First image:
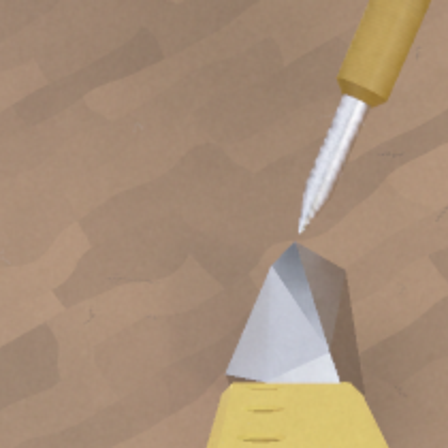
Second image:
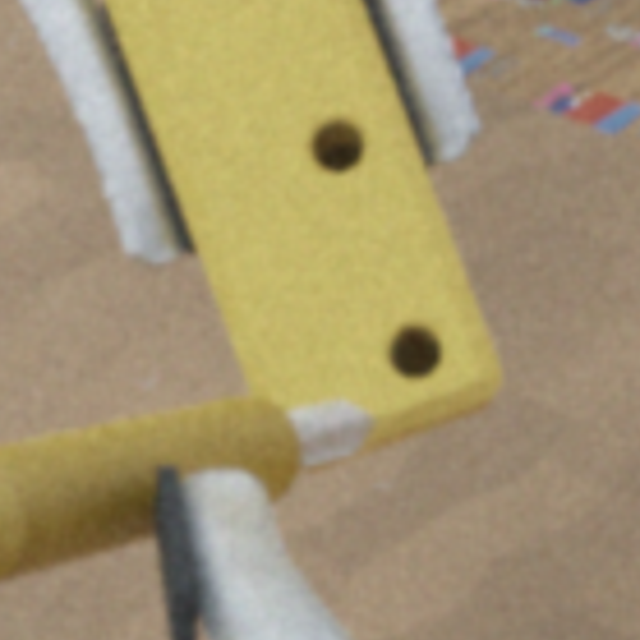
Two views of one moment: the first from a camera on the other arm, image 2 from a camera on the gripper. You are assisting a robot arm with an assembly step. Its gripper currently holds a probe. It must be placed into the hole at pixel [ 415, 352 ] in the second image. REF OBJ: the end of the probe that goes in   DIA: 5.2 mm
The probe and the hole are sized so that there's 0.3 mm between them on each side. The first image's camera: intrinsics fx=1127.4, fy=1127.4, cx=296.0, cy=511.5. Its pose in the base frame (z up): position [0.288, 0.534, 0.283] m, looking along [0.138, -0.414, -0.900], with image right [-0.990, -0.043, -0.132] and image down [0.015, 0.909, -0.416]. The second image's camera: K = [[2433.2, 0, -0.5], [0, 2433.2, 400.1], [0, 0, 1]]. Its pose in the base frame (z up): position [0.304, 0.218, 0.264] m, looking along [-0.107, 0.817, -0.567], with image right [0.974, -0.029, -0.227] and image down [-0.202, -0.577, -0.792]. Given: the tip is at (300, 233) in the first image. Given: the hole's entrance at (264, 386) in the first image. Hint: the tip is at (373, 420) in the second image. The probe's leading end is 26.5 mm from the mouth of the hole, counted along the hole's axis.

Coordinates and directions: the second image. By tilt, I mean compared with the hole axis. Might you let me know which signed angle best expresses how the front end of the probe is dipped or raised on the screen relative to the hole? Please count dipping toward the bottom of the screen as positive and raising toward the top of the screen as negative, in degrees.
-8°
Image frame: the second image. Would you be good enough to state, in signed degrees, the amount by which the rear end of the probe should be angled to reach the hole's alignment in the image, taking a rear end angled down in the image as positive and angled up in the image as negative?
-8°
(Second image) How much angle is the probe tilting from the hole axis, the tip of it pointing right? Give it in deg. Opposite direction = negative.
23
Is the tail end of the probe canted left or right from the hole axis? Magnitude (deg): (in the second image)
left, 23 degrees
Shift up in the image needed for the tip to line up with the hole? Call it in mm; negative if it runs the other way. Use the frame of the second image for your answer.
8.1
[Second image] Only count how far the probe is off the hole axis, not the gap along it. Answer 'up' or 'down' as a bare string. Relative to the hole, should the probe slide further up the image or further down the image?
up
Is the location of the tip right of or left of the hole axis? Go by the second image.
left
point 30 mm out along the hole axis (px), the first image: (263, 212)
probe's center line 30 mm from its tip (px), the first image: (370, 68)
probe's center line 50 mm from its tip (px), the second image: (115, 484)
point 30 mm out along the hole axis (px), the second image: (415, 332)
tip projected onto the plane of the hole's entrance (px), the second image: (378, 429)
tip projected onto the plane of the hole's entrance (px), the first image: (299, 381)
